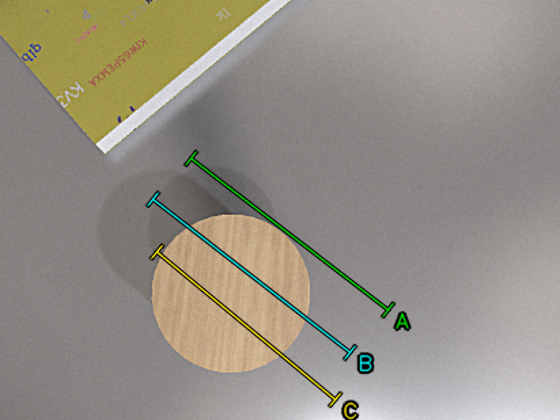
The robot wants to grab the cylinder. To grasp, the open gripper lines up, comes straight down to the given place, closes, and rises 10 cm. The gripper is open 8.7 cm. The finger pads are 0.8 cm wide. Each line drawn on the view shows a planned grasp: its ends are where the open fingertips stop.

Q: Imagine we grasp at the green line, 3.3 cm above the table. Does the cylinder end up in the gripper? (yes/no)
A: no
